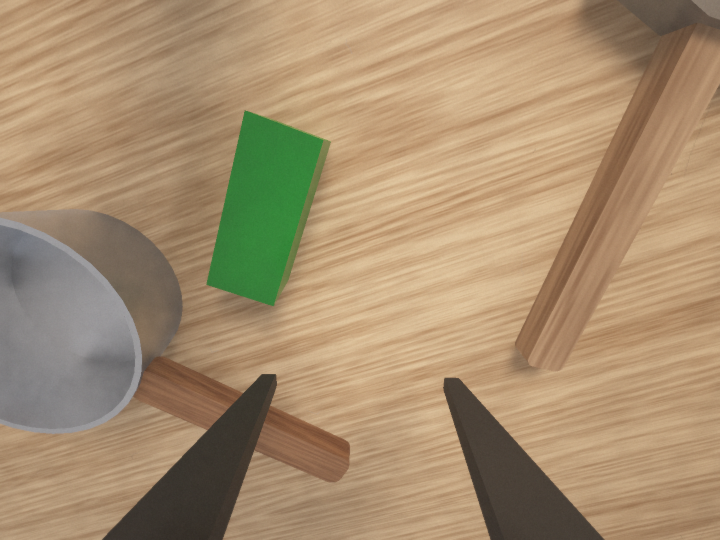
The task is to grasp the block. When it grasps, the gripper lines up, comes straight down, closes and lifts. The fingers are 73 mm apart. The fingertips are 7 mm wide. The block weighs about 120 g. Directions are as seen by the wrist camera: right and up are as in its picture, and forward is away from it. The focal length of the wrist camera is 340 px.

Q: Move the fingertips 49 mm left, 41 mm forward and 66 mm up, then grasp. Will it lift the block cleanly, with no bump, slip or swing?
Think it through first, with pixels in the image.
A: Open fingertips: (205, 238) and (336, 240)
Their height above the table: 23 mm
Way in: clear.
The fingers overlap it by 16 mm from their tips.
Width at the pads: 40 mm
Once gripped, the pads press on it about 15° from head-on.
Weight: about 120 g
Center of mass: (270, 211), 16 mm horizontally from the middle of where it's gripped
The pads can hold that.
Answer: Yes.
